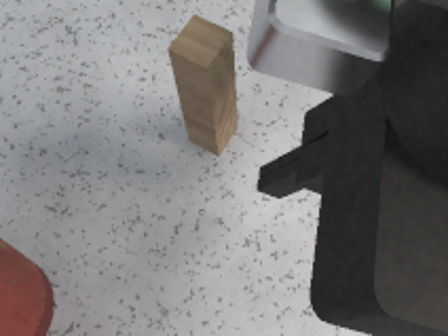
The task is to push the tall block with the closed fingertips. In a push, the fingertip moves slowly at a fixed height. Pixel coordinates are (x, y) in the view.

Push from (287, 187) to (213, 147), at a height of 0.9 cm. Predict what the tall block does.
It slides, and turns clockwise by about 25° (seen from above).

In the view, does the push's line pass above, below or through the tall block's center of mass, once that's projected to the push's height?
Below it

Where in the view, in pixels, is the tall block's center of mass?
(208, 93)
